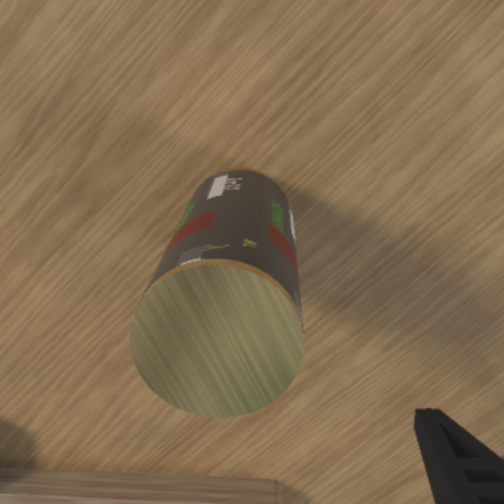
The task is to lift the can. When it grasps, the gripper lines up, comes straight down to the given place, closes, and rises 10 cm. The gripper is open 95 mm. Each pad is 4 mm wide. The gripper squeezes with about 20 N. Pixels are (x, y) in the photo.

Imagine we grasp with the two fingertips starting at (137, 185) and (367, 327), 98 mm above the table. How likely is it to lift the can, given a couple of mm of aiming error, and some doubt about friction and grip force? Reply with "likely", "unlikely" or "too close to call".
too close to call
